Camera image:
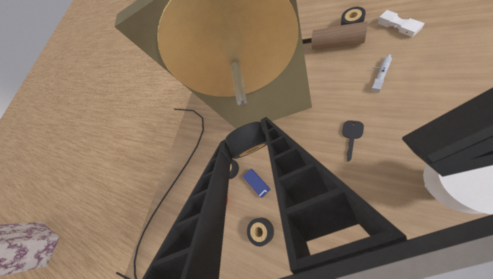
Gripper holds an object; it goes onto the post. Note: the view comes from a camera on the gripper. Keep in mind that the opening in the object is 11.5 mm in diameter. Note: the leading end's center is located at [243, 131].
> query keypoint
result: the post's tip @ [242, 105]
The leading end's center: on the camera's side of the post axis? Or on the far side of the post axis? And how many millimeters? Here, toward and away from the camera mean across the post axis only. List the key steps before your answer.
Leading end at [243, 131], post at [242, 105]
Gap along the axis ≈ 21.9 mm
Pushed straight on, it lands at [239, 107]
Its miss has a component of 1.8 px away from the camera
Scale that way ≈ 0.69 px/mm
Offset = 1.8 / 0.69 = 2.6 mm
Answer: Far side, 2.6 mm
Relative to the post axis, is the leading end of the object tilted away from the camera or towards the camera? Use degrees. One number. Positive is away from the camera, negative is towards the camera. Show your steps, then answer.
If it were straight, the object would be seen about 64° from end-on
It's seen about 76° from end-on
Its rear end leans 76 - 64 = 12° away from the camera, so its leading end points towards the camera
Answer: -12
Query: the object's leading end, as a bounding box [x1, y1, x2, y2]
[224, 120, 261, 140]
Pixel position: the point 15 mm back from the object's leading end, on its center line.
[251, 148]
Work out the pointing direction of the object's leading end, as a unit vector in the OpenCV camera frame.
[-0.42, -0.89, 0.20]
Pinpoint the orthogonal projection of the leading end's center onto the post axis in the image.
[246, 128]
